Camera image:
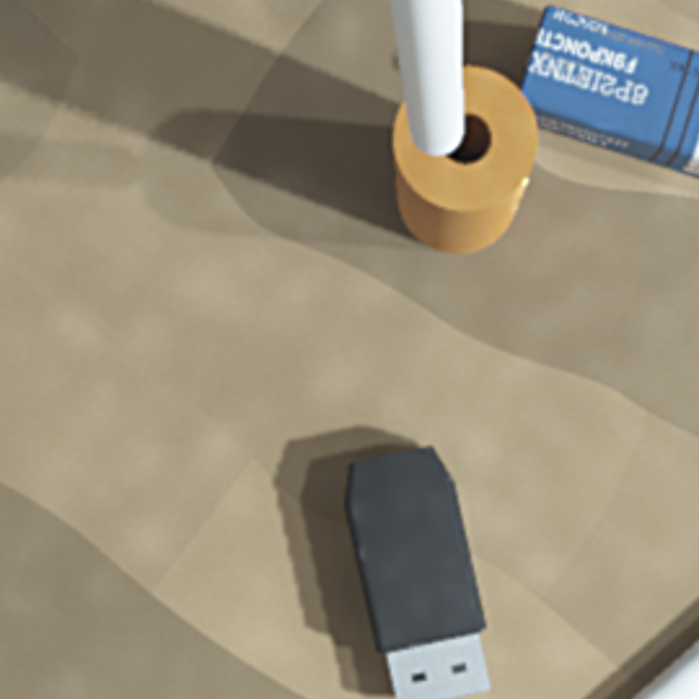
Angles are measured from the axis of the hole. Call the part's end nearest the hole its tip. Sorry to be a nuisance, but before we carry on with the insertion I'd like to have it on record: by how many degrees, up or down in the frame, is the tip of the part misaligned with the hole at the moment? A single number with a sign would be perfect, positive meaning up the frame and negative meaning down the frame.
-1.6°
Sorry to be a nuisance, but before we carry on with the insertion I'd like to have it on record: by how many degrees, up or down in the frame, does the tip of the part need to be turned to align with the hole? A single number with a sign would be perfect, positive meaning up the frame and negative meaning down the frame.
+1.6°
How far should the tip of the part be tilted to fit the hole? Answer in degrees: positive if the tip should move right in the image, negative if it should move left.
-1.6°
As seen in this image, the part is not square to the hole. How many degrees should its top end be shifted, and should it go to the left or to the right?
1.6 degrees, to the right
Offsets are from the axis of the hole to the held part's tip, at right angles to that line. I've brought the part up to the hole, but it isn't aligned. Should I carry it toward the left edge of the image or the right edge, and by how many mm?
The right edge, 3.9 mm
